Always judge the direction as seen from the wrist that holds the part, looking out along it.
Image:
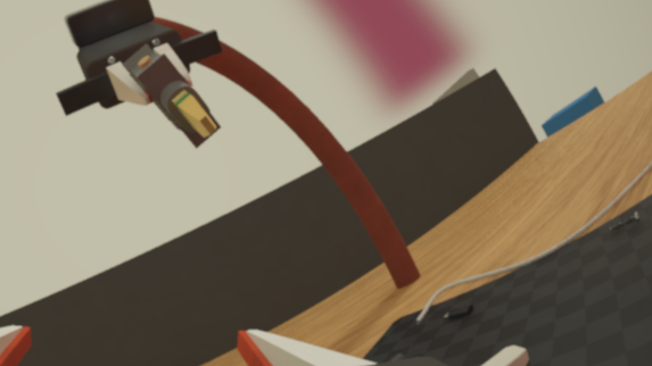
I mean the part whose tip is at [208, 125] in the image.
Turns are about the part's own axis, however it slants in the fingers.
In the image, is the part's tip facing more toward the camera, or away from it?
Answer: Toward
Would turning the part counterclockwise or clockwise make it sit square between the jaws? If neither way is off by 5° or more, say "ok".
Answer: Counterclockwise
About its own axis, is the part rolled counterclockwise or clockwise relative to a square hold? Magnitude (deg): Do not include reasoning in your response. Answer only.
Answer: Clockwise, 20°
